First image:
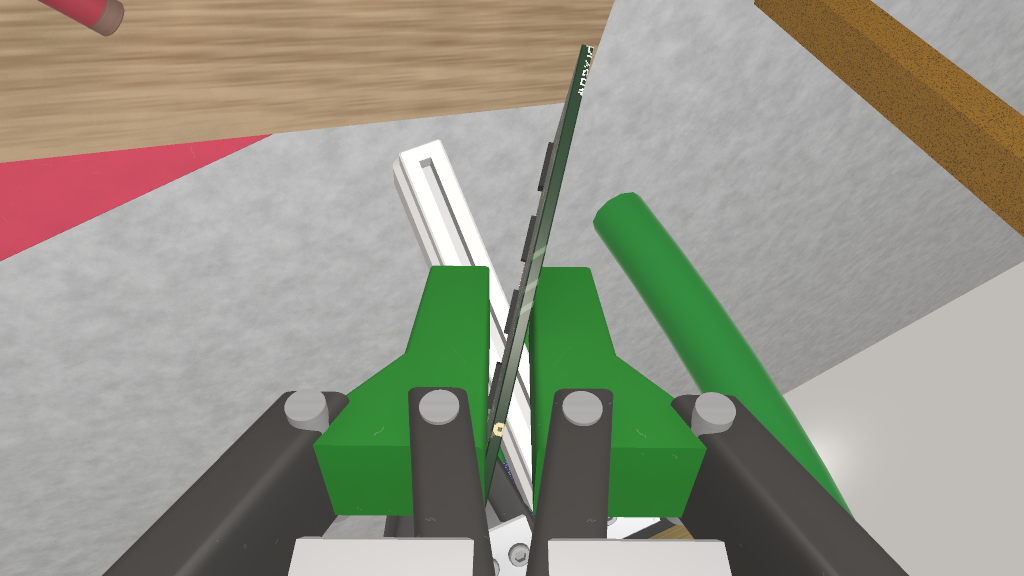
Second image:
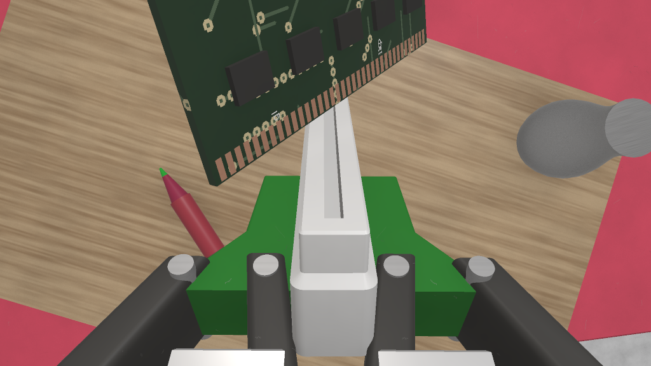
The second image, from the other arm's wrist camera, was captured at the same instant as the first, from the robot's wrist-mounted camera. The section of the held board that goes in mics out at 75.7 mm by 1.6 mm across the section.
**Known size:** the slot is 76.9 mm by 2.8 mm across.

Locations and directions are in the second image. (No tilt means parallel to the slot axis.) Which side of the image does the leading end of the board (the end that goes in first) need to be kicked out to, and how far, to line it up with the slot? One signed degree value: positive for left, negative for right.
9.1°
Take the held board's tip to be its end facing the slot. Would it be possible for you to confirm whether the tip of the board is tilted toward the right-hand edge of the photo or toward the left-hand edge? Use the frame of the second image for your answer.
It is tilted toward the right-hand edge.
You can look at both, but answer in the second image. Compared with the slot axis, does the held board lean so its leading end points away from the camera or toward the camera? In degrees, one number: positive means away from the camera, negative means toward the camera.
3.0
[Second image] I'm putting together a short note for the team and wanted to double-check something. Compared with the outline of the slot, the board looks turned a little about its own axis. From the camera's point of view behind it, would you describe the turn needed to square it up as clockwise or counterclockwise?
Counterclockwise
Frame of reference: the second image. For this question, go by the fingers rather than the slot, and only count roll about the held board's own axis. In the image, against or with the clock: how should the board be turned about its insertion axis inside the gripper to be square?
against the clock
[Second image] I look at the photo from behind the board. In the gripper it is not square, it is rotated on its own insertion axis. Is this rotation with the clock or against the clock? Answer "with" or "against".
with
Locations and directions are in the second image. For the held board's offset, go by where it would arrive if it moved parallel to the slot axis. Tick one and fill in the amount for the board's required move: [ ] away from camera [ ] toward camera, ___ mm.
Away from camera, 2 mm
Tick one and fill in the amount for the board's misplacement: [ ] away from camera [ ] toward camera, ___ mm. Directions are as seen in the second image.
Toward camera, 2 mm
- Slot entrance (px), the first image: (491, 321)
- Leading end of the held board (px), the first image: (514, 322)
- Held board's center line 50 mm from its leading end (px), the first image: (520, 327)
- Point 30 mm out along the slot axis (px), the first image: (511, 306)
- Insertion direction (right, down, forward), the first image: [-0.14, 0.14, 0.98]
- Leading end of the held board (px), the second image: (347, 95)
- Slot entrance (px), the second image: (330, 124)
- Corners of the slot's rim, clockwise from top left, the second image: (323, 79), (333, 79), (343, 216), (324, 216)
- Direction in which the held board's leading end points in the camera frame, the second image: [0.16, 0.85, 0.50]
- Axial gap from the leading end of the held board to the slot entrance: 7 mm
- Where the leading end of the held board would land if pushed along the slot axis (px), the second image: (346, 127)
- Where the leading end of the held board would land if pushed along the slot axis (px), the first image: (510, 324)
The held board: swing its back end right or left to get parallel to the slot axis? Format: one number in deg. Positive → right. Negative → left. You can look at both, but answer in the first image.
7.4
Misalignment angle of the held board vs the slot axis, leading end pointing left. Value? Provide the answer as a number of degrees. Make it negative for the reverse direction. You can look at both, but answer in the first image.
-7.4
